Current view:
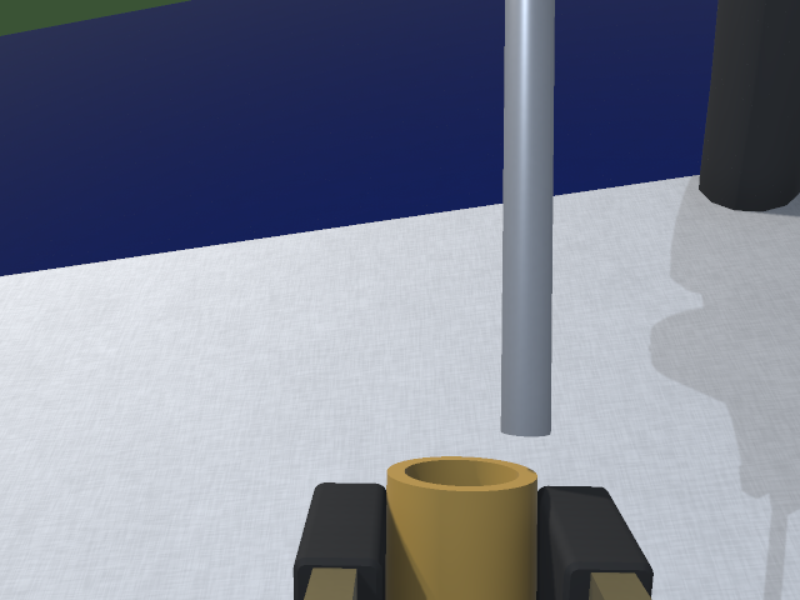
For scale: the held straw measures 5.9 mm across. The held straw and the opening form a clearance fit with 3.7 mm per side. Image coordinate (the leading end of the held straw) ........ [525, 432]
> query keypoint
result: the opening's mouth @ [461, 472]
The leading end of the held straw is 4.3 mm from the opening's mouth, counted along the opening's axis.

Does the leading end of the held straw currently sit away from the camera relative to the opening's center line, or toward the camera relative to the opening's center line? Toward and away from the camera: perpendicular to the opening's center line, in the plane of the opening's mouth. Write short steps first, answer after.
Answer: Tip at [525, 432], opening at [461, 472]
Gap along the axis ≈ 4.3 mm
Pushed straight in, it lands at [525, 467]
Its miss has a component of 6.9 px away from the camera
Scale that way ≈ 1.9 px/mm
Offset = 6.9 / 1.9 = 3.6 mm
Answer: away
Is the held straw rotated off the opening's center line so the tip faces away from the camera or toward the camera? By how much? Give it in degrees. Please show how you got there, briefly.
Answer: Tip at [525, 432]
30 mm back along its center line: [528, 182]
If it were straight, that would be at [528, 182]
The difference has a component of 0.0 px away from the camera
At about 1.57 px/mm, that's 0.0 / 1.57 = 0.0 mm
Its tail end leans asin(0.0 / 30) = 0° that way
Answer: 0°
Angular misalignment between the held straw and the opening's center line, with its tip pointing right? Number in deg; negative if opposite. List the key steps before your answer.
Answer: Tip at [525, 432]
30 mm back along its center line: [528, 182]
If it were straight, that would be at [528, 182]
The difference has a component of 0.0 px left
At about 8.42 px/mm, that's 0.0 / 8.42 = 0.0 mm
Its tail end leans asin(0.0 / 30) = 0° that way
Answer: 0
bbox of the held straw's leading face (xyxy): [500, 428, 550, 436]
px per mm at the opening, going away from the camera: 2.0
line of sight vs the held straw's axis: 80°
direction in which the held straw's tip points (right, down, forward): [-0.01, 1.00, -0.02]
